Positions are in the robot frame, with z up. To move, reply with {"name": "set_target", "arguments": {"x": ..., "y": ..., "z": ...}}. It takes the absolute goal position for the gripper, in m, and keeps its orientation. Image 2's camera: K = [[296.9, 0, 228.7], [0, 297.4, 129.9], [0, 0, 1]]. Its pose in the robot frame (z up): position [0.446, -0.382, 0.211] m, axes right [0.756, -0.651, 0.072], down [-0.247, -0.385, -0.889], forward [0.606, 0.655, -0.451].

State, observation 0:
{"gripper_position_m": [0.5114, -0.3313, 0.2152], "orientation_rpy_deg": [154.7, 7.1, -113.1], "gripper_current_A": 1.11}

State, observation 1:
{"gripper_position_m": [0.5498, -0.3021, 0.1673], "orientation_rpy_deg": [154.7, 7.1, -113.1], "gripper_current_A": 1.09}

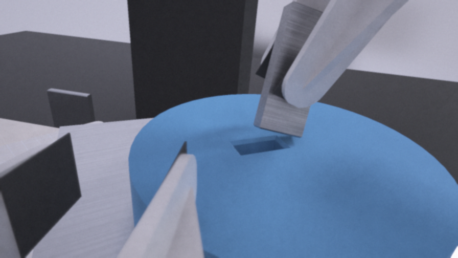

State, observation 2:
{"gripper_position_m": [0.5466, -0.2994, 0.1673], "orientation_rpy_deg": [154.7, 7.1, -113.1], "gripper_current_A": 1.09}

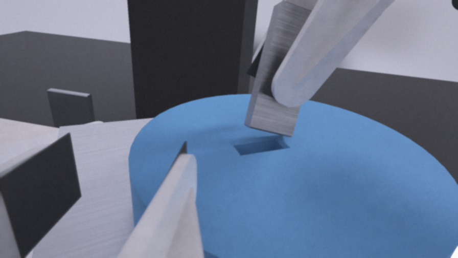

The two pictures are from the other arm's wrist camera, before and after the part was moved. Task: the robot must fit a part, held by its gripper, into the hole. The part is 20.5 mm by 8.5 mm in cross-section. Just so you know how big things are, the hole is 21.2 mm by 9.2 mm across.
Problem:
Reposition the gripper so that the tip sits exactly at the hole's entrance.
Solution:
{"name": "set_target", "arguments": {"x": 0.5406, "y": -0.3010, "z": 0.1633}}

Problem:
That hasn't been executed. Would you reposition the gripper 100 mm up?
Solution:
{"name": "set_target", "arguments": {"x": 0.5466, "y": -0.2994, "z": 0.2673}}
